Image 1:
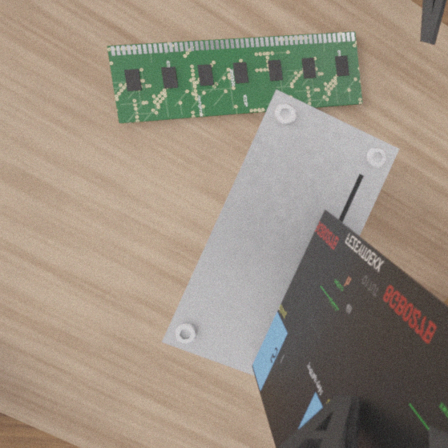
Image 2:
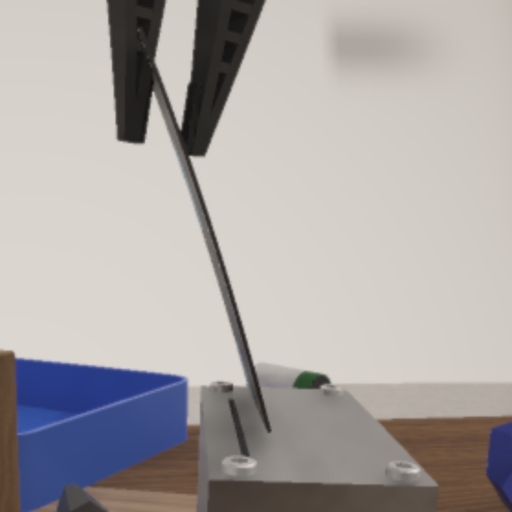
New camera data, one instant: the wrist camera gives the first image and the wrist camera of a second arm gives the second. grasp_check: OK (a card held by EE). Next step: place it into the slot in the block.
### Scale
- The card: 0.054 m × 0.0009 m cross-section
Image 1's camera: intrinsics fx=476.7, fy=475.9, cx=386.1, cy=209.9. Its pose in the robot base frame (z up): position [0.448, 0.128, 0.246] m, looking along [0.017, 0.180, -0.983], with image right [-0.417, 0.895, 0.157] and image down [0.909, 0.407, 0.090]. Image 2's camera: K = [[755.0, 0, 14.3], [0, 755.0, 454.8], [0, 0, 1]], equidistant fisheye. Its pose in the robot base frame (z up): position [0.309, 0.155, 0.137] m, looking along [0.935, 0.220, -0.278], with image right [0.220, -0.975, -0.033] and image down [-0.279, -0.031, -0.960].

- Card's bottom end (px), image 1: [289, 288]
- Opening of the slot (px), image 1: [325, 253]
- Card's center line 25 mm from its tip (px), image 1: [310, 324]
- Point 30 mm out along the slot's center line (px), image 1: [329, 275]
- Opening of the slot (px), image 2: [237, 424]
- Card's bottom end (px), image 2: [258, 407]
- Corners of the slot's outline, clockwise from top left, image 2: [227, 399], [234, 399], [250, 459], [242, 458]
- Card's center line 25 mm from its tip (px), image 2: [229, 305]
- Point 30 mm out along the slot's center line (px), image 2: [241, 287]
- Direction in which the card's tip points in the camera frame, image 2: [0.31, 0.93, 0.18]
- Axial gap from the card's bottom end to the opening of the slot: 1 mm
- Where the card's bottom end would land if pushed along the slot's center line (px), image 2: [258, 411]
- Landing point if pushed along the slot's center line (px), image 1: [289, 287]
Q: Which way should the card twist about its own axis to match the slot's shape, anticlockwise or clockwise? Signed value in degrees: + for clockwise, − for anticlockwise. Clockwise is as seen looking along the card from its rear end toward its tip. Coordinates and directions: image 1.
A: 0
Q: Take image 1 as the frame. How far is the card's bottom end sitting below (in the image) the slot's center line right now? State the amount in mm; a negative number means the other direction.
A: 10
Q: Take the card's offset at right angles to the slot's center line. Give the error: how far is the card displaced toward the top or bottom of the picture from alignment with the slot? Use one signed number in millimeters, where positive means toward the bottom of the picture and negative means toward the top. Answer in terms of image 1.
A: +10 mm
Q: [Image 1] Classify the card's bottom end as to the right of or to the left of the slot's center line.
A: Left
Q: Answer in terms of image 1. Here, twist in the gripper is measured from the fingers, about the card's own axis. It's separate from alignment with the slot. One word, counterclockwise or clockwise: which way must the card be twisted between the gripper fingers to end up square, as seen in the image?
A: counterclockwise
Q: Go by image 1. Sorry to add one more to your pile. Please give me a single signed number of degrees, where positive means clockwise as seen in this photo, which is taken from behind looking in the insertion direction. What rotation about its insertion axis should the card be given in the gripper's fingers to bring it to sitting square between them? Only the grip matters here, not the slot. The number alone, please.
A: -28
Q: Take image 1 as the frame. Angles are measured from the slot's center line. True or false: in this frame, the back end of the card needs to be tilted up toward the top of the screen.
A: True
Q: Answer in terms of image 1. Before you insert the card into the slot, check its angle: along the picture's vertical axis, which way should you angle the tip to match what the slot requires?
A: Down
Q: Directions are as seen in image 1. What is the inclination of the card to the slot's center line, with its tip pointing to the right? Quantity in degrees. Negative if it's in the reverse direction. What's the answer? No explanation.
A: -15
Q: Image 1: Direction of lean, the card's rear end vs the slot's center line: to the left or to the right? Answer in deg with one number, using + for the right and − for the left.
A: 15
